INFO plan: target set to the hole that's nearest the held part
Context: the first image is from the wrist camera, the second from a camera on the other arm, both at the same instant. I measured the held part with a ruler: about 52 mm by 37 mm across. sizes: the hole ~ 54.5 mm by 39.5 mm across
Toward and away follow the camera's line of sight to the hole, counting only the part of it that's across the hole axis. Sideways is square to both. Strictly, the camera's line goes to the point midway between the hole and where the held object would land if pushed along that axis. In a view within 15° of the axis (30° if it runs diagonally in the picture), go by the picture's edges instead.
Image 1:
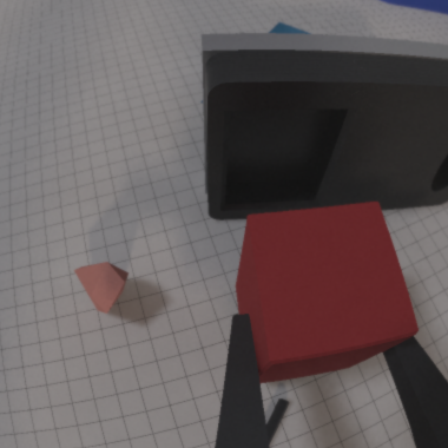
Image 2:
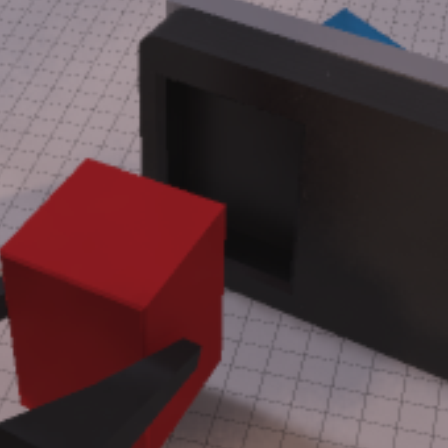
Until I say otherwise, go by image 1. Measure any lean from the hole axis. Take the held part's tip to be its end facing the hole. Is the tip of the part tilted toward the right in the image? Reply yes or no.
no
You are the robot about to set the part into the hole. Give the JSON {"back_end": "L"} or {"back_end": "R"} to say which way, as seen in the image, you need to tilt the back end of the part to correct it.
{"back_end": "L"}
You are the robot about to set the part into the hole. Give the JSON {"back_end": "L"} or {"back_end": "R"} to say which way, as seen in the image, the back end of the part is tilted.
{"back_end": "R"}
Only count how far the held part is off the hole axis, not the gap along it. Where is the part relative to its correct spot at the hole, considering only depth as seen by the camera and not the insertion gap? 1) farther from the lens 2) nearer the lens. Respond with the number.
2
